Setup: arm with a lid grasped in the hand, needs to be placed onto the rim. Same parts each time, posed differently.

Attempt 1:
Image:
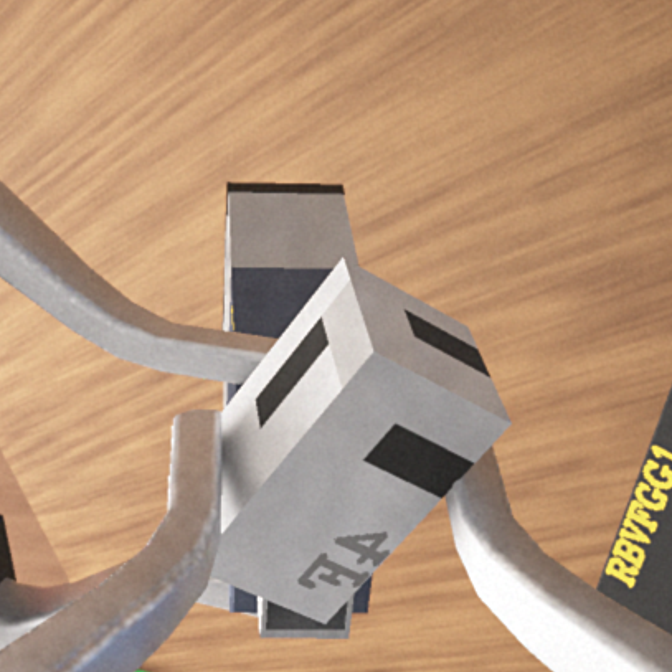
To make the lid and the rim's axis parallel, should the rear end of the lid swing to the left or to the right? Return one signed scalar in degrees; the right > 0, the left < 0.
-4
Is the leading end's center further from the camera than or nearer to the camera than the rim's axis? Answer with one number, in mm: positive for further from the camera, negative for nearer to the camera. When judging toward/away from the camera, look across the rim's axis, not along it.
-28.0
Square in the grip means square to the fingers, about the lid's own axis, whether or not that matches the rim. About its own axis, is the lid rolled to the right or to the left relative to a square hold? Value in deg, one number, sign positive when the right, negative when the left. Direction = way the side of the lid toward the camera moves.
32
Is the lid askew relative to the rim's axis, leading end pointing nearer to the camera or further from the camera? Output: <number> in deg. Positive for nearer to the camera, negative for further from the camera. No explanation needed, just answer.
1
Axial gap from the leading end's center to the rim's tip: 1.1 mm

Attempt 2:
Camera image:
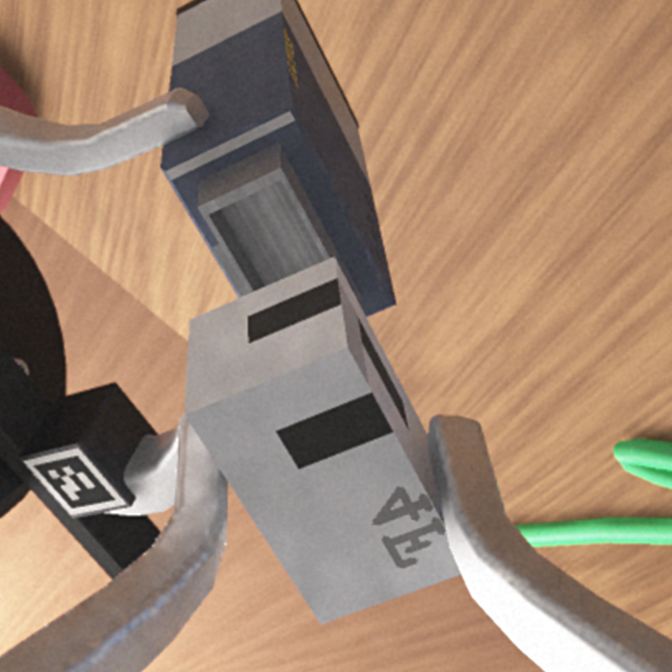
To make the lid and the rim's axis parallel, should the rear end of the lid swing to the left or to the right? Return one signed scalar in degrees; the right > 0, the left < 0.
0
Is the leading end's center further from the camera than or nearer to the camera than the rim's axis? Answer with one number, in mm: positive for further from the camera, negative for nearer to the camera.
2.1
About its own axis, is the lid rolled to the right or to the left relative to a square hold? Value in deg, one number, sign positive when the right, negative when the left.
-29
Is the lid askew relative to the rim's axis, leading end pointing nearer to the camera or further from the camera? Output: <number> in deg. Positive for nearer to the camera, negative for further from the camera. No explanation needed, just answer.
0
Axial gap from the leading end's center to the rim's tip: 27.6 mm
